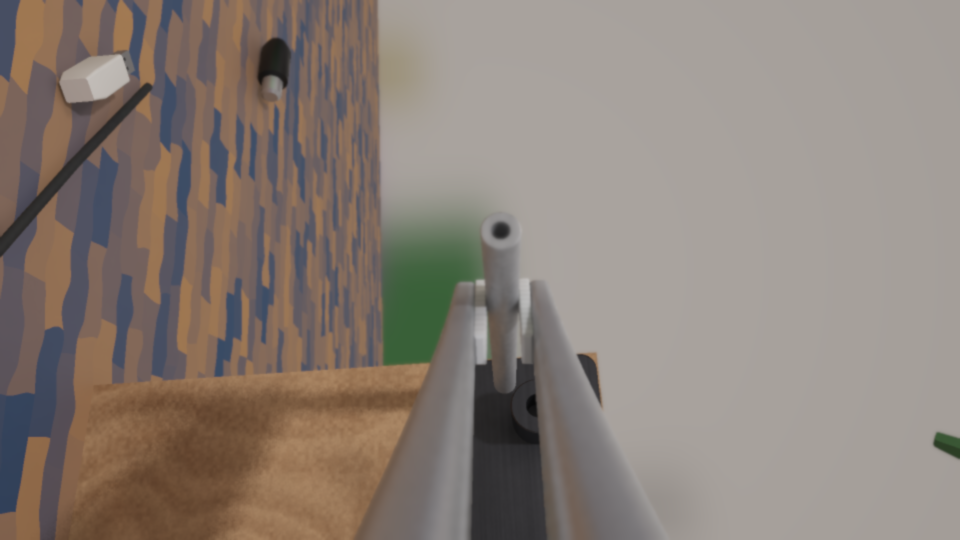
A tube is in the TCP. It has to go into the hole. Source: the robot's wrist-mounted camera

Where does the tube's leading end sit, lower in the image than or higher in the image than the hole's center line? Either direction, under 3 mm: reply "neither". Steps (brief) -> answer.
Tip at (504, 382), hole at (537, 405)
Gap along the axis ≈ 0.4 mm
Pushed straight in, it lands at (504, 383)
Its miss has a component of 22.8 px up in the image
Scale that way ≈ 3.15 px/mm
Offset = 22.8 / 3.15 = 7.2 mm
Answer: higher
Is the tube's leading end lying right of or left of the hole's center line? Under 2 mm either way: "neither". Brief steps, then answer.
Tip at (504, 382), hole at (537, 405)
Gap along the axis ≈ 0.4 mm
Pushed straight in, it lands at (504, 383)
Its miss has a component of 32.5 px left
Scale that way ≈ 3.21 px/mm
Offset = 32.5 / 3.21 = 10.1 mm
Answer: left
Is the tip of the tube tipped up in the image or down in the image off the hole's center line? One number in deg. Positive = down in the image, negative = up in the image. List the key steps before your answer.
Tip at (504, 382)
50 mm back along its center line: (503, 340)
If it were straight, that would be at (498, 330)
The difference has a component of 9.7 px down in the image
At about 3.76 px/mm, that's 9.7 / 3.76 = 2.6 mm
Its back end leans asin(2.6 / 50) = 3° that way, so its tip points up in the image
Answer: -3
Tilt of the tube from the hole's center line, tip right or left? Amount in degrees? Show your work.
Tip at (504, 382)
50 mm back along its center line: (503, 340)
If it were straight, that would be at (498, 330)
The difference has a component of 5.5 px right
At about 3.96 px/mm, that's 5.5 / 3.96 = 1.4 mm
Its back end leans asin(1.4 / 50) = 2° that way, so its tip points left
Answer: 2° left
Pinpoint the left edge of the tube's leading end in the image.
(493, 382)
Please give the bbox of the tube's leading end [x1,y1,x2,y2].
[493, 372, 515, 393]
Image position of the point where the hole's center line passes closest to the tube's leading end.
(537, 405)
